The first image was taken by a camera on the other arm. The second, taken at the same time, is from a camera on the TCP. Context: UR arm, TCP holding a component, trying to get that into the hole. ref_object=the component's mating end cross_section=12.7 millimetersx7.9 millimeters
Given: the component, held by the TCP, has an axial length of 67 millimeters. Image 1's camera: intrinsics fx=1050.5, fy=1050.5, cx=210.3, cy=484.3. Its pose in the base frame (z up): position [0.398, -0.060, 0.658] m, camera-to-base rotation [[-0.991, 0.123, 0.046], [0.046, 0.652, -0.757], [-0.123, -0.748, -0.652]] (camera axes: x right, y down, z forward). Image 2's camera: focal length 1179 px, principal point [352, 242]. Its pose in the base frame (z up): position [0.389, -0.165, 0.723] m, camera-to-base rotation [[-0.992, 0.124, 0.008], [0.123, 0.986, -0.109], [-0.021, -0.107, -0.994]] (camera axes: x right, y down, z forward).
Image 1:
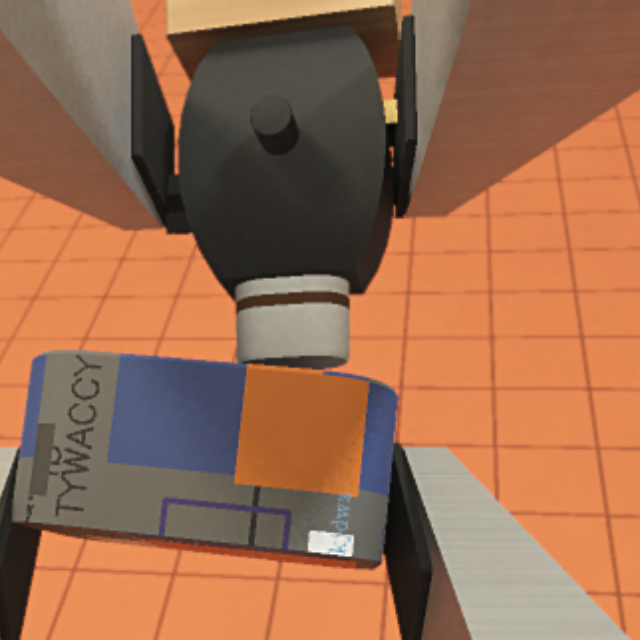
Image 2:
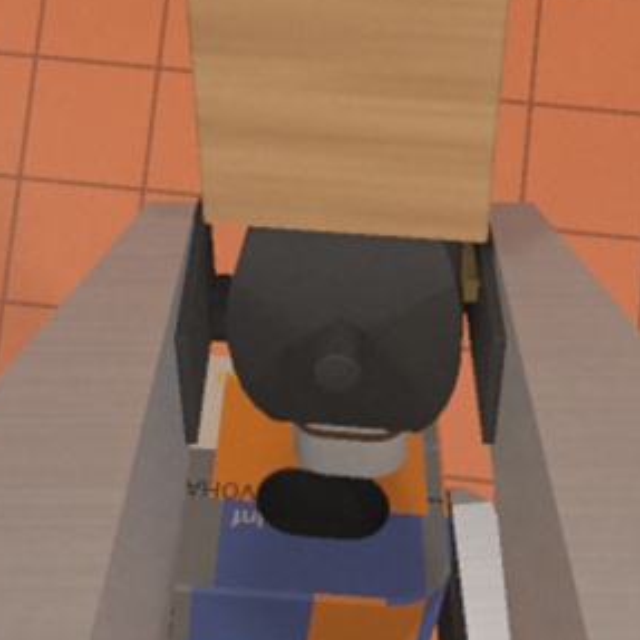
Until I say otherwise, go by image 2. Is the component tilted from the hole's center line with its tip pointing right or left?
right
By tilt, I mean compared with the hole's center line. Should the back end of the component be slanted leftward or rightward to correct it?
It should be slanted rightward.
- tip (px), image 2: [350, 450]
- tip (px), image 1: [292, 364]
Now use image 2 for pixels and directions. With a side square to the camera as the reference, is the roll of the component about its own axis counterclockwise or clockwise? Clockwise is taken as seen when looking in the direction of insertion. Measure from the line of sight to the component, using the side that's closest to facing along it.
clockwise
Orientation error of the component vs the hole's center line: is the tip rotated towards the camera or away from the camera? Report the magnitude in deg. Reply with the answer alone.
2 degrees away
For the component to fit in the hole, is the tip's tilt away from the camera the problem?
Yes
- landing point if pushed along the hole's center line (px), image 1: [289, 399]
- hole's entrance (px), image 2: [323, 502]
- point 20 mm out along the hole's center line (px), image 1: [283, 210]
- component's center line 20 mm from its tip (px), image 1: [290, 189]
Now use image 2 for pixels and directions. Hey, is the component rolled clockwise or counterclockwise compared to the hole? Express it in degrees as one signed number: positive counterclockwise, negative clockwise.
-6
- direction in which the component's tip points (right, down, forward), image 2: [-0.01, 0.80, 0.60]
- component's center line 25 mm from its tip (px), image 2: [352, 273]
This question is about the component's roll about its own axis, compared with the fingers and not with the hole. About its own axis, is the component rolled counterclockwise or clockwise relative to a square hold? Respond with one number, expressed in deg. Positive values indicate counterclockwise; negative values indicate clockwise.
-6
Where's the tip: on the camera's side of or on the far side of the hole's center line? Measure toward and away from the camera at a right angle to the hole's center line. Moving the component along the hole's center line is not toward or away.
far side
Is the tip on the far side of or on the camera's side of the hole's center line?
far side
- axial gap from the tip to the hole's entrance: 4 mm
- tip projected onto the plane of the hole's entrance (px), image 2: [345, 475]
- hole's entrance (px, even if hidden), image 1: [263, 390]
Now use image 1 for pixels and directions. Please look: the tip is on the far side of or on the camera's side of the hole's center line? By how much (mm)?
4 mm to the far side
